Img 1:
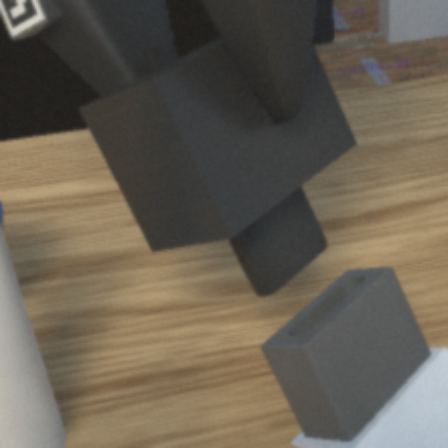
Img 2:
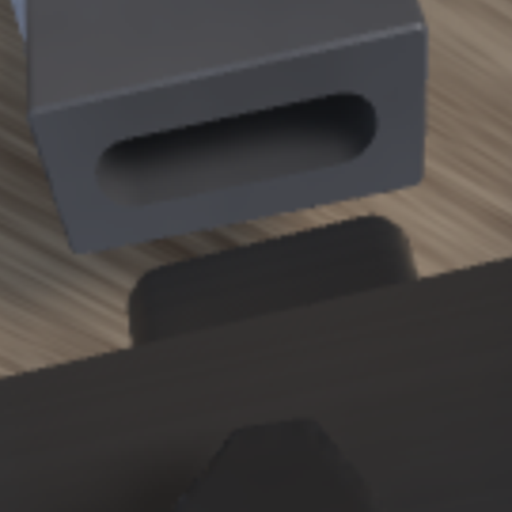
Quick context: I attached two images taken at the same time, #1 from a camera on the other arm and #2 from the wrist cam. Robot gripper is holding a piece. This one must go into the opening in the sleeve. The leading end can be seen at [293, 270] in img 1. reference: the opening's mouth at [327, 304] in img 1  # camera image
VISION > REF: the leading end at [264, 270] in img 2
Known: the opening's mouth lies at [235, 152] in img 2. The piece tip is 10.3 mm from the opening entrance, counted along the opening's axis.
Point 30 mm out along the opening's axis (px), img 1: [274, 192]
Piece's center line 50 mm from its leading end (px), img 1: [202, 79]
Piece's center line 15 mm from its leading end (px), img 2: [286, 394]
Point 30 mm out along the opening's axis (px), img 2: [277, 399]
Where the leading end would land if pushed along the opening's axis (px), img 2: [251, 194]
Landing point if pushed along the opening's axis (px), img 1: [311, 307]
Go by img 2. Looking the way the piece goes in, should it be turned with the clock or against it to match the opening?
With it
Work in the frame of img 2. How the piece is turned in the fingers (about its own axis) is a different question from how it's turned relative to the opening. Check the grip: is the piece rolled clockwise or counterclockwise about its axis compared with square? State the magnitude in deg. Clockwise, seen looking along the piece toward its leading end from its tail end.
0 deg
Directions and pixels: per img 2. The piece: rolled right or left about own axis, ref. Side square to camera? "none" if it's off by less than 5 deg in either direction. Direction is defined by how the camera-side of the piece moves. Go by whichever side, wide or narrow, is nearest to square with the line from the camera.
none
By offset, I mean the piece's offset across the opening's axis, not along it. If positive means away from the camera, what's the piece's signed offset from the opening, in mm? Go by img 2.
+4.9 mm
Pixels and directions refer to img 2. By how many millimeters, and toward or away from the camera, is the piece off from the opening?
4.9 mm away from the camera.
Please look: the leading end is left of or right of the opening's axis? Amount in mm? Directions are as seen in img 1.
Left, 3.7 mm
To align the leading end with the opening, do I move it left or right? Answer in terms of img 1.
Right
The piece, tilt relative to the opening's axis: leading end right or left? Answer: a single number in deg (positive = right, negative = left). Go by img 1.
0
